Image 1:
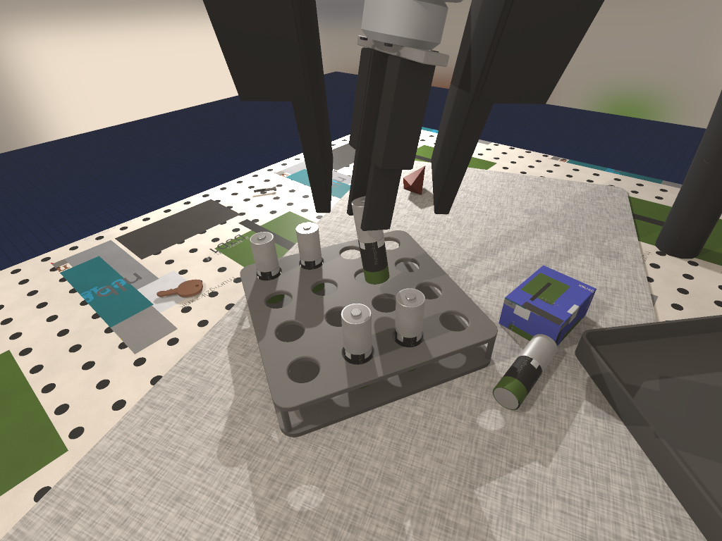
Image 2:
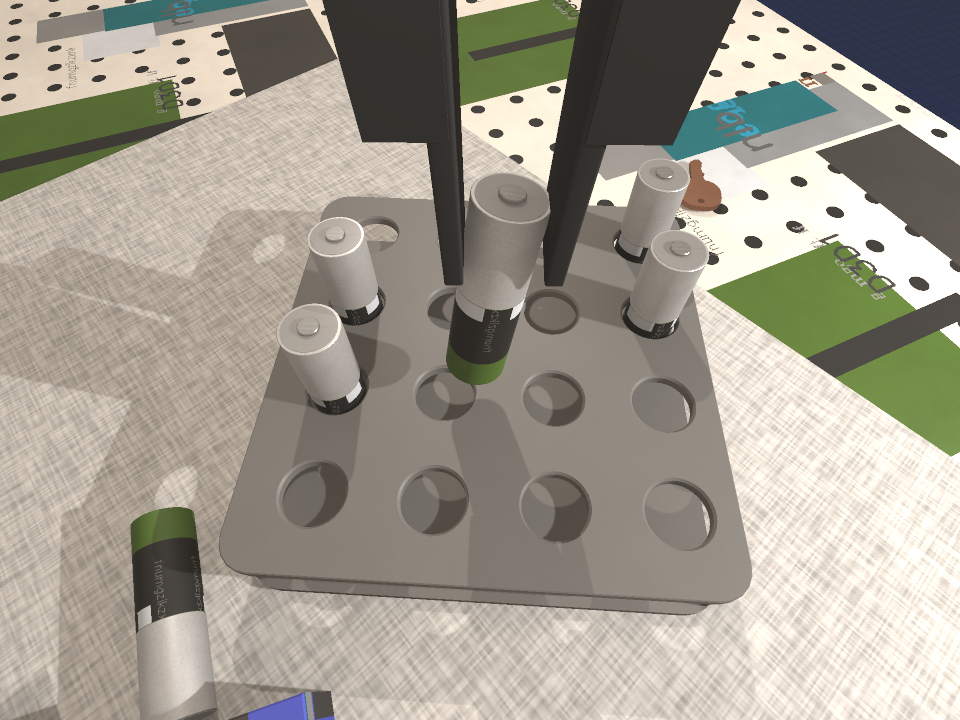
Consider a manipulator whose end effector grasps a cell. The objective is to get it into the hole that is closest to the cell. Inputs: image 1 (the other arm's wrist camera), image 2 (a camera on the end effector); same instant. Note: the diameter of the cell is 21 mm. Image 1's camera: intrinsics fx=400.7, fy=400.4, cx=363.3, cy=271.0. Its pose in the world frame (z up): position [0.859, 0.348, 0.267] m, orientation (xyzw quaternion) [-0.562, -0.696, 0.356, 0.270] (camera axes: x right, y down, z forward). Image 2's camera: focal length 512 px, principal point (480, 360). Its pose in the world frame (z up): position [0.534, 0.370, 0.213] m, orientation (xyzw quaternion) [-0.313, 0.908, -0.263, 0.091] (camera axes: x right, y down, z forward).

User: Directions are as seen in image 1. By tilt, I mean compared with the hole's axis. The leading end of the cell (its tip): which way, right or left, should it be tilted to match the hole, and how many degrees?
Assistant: Left, 8°

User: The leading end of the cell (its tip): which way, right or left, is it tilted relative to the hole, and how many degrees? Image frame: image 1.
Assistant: Right, 8°

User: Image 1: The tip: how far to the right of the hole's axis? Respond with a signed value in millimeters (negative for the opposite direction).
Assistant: -7.3

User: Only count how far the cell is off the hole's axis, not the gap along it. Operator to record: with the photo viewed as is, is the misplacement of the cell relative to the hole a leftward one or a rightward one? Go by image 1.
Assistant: Leftward

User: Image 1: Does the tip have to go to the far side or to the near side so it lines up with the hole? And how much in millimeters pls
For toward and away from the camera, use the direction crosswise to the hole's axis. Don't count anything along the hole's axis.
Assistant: near side, 9.8 mm

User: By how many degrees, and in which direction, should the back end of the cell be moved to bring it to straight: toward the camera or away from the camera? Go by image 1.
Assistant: 5°, toward the camera

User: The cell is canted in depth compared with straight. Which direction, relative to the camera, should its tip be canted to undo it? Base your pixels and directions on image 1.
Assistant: Away from the camera

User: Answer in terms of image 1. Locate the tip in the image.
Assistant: (377, 277)

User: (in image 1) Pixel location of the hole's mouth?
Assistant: (385, 302)

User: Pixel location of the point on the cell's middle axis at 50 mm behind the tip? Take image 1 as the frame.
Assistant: (368, 224)

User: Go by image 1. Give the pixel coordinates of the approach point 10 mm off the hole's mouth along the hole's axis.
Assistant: (385, 293)

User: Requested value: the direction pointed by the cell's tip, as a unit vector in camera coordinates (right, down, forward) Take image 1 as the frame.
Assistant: [0.15, 0.84, 0.51]

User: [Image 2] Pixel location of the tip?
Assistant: (475, 361)

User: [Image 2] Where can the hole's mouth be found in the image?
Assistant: (444, 392)

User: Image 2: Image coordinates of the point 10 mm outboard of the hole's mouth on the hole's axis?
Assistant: (442, 379)

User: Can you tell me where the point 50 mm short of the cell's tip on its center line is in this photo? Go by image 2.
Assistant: (498, 256)

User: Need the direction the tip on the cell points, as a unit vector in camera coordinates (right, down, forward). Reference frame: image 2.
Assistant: [-0.14, 0.59, 0.79]

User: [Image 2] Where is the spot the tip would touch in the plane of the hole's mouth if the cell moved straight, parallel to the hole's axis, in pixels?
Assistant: (475, 387)

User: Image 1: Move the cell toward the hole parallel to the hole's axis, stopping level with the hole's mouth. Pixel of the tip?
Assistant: (377, 295)

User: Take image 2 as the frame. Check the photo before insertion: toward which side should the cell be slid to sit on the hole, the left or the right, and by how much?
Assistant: The left, 12.2 mm
